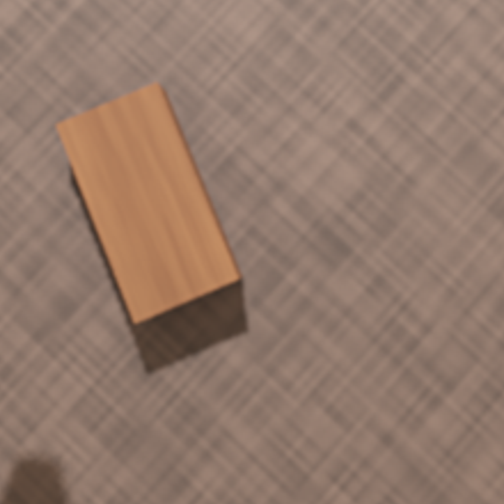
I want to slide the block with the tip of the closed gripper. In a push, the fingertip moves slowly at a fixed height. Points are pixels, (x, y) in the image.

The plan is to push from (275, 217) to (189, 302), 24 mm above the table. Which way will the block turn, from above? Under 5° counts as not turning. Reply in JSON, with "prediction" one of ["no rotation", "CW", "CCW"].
{"prediction": "CW"}
